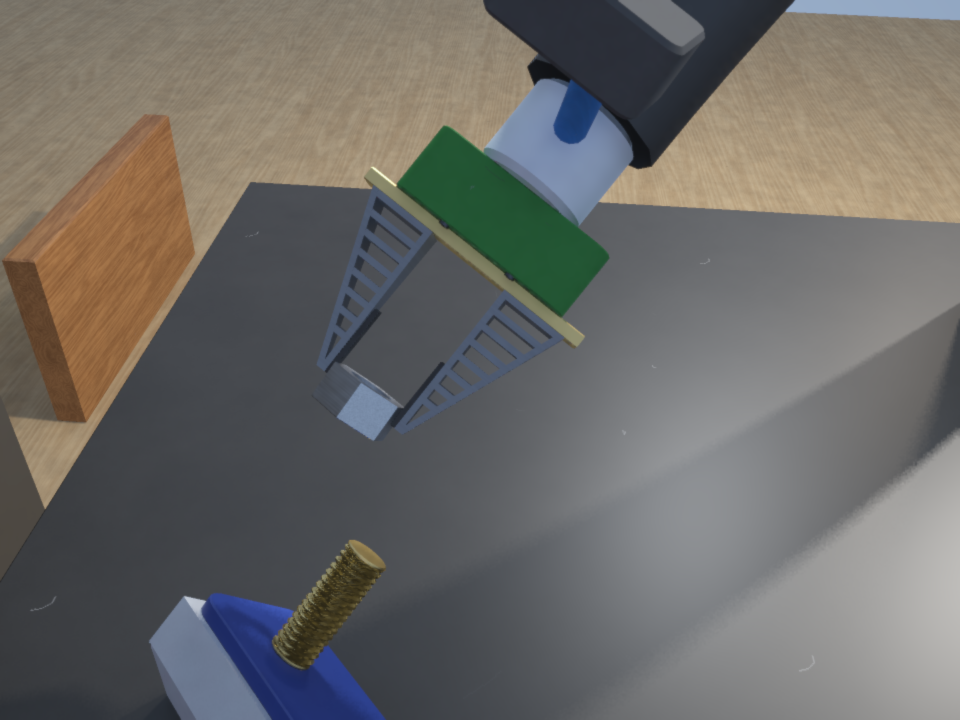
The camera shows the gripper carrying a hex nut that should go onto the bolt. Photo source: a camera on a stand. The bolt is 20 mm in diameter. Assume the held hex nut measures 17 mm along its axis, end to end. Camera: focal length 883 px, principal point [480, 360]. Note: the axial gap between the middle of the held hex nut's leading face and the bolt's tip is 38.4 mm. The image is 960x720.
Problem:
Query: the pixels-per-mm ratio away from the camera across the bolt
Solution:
0.6
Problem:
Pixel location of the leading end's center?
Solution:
[347, 418]
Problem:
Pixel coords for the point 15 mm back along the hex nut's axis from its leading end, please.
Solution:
[368, 389]
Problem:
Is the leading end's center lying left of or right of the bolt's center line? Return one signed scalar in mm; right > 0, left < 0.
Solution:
-41.1
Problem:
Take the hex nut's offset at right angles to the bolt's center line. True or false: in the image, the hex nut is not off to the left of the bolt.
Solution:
False
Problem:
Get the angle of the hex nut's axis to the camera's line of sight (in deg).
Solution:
83°
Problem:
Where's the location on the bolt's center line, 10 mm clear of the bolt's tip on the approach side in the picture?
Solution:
[383, 534]
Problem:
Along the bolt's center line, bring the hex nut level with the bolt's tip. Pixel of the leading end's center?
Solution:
[290, 491]
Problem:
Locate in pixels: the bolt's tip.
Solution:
[368, 553]
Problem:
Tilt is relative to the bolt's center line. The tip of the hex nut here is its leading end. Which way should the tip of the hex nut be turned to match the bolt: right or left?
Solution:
Left
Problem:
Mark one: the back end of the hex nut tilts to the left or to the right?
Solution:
left
